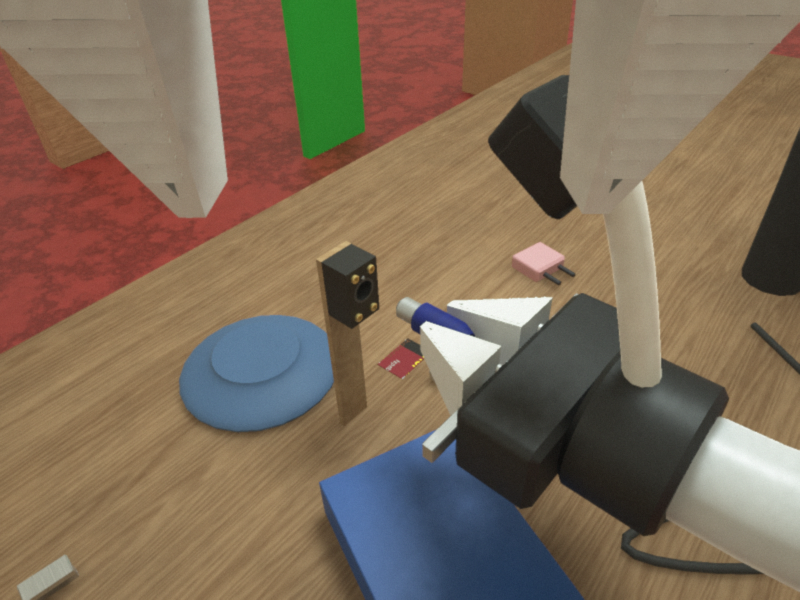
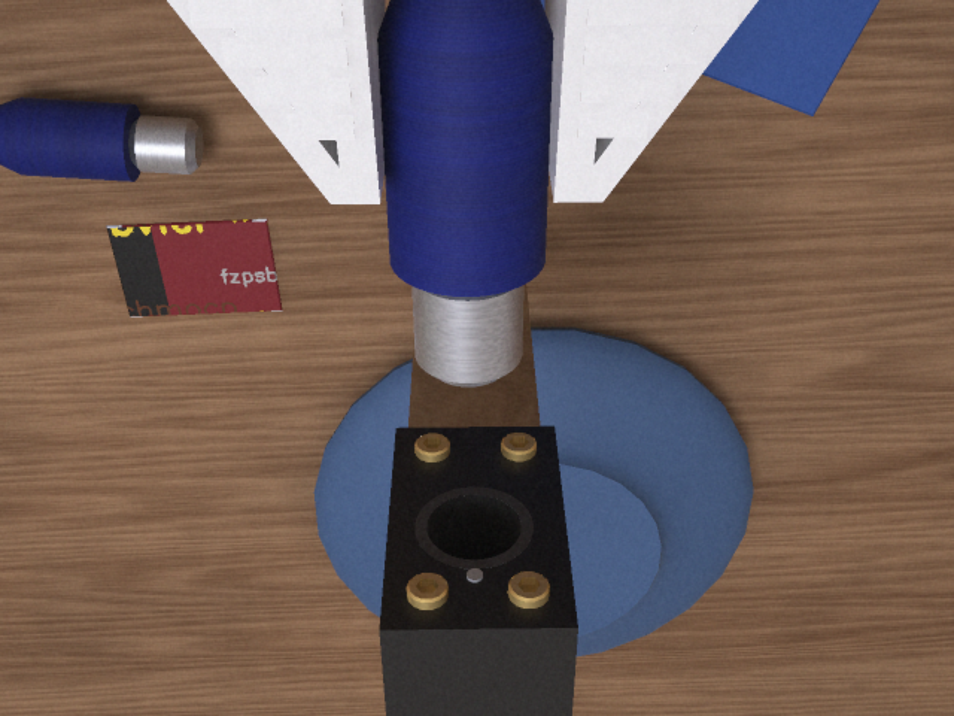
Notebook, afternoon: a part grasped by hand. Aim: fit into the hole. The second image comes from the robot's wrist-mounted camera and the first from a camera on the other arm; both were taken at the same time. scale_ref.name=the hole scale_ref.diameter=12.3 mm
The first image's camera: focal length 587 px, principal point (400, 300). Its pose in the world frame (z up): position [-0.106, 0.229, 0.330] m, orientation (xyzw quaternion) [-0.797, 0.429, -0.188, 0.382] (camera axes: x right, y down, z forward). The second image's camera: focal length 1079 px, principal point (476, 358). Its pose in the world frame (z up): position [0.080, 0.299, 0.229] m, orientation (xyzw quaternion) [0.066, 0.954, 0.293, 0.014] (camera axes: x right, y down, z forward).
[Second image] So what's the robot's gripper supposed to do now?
Move the part 3.0 mm away from the viewer. Then push it straight in.
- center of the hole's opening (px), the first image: (364, 290)
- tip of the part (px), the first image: (401, 306)
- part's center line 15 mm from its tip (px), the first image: (422, 317)
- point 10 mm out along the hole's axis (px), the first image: (377, 297)
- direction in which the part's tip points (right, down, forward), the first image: [-0.75, -0.40, 0.53]
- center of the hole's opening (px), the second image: (474, 526)
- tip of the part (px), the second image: (468, 365)
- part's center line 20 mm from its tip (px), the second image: (467, 205)
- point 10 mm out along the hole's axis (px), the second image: (473, 466)
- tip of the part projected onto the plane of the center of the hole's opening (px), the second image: (470, 542)
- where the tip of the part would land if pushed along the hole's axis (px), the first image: (364, 285)

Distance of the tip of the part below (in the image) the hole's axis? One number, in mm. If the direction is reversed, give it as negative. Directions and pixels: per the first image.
-2.3

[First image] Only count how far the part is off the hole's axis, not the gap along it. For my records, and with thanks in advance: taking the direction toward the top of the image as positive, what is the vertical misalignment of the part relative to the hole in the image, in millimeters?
+2.3 mm
